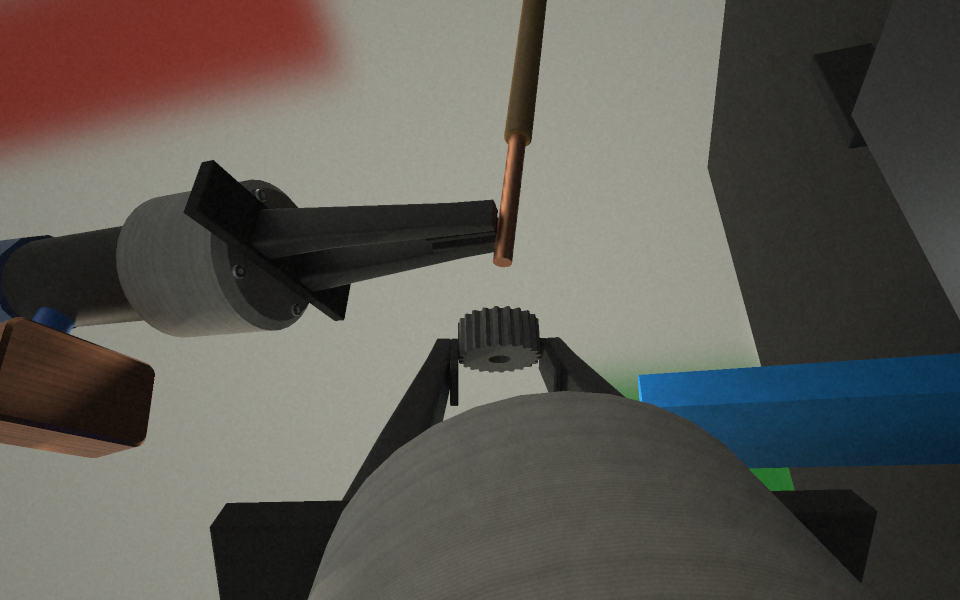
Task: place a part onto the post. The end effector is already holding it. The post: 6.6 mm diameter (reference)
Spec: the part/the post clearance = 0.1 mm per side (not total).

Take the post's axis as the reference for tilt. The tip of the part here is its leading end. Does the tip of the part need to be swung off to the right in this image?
Yes.

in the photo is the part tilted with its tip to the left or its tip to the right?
left

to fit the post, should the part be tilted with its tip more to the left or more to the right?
right

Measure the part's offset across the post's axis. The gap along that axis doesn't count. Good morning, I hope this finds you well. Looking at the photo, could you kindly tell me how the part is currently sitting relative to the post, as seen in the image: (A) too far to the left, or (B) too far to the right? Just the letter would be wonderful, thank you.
B

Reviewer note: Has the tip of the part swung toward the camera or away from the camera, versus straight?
The tip has swung 1.8° away from the camera.

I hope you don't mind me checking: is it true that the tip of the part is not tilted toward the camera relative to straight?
Yes

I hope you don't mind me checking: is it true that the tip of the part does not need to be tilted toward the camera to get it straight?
No

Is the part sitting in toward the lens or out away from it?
in
